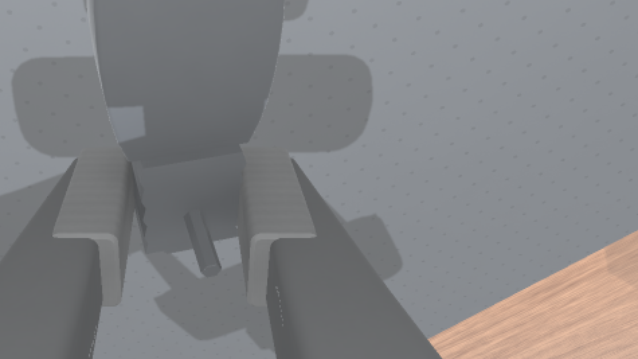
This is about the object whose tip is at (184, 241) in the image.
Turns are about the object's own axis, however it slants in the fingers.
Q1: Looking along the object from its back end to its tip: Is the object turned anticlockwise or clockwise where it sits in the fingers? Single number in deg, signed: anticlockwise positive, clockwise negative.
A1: 13

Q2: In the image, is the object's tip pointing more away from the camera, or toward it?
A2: Away

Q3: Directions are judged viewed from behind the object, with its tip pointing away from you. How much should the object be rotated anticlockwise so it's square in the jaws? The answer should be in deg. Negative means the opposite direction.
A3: -13
